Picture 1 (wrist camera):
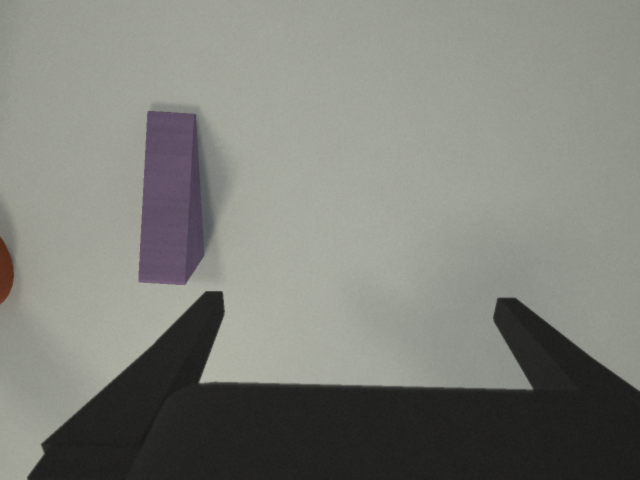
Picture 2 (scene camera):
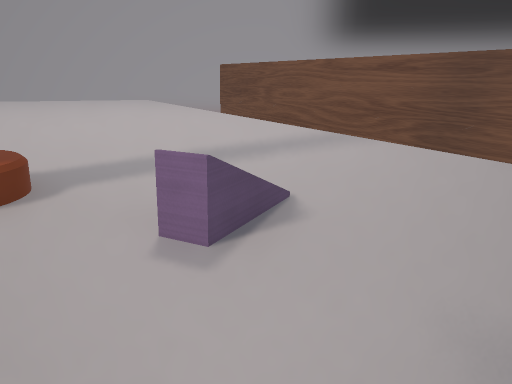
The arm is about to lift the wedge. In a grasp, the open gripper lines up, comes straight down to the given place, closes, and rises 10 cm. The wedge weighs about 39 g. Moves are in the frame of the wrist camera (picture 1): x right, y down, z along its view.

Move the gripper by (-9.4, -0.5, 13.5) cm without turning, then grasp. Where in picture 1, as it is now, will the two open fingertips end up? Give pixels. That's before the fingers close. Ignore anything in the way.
(123, 259) and (244, 261)

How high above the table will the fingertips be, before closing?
0.7 cm

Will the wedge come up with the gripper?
Yes.
